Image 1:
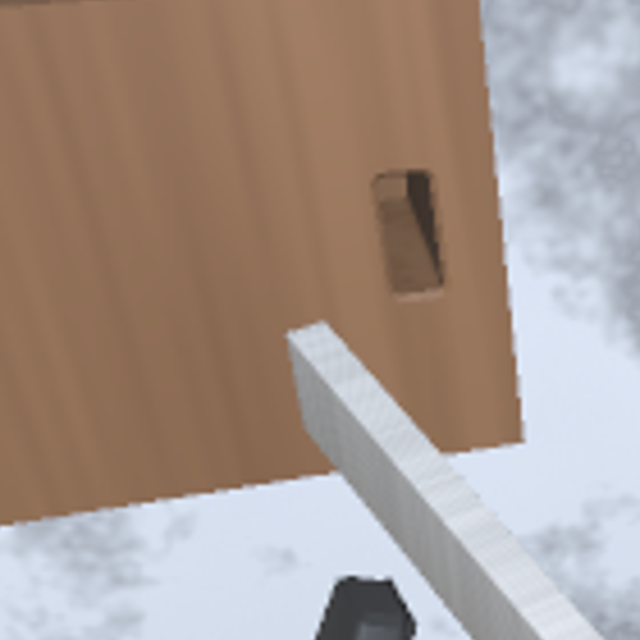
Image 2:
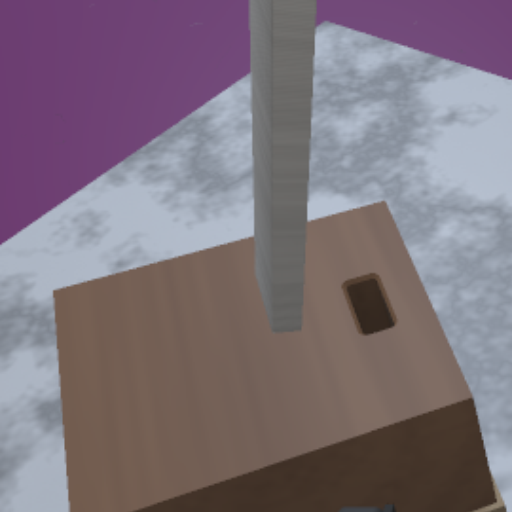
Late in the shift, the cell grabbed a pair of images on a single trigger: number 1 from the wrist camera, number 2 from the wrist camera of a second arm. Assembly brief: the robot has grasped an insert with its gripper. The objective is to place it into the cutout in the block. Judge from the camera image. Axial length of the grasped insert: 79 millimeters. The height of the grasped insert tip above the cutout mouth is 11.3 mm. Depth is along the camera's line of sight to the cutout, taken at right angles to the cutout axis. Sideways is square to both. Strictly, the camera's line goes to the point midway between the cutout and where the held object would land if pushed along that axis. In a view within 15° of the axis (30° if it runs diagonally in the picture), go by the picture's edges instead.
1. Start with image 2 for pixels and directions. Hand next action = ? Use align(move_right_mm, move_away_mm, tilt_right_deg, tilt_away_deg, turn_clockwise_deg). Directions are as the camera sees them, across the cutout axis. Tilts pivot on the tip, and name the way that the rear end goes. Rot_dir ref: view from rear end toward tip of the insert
align(12.0, 6.9, -17, 9, 0)
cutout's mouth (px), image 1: (411, 237)
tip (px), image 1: (313, 375)
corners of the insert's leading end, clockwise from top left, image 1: (284, 331), (324, 319), (340, 415), (303, 428)
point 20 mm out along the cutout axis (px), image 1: (443, 324)
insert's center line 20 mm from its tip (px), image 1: (411, 492)
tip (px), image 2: (278, 303)
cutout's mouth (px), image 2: (369, 303)
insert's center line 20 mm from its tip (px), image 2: (279, 187)
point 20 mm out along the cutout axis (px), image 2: (332, 197)
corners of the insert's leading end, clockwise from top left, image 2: (255, 275), (284, 273), (302, 332), (272, 334)
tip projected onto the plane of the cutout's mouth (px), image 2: (304, 358)
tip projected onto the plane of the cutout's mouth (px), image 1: (303, 323)
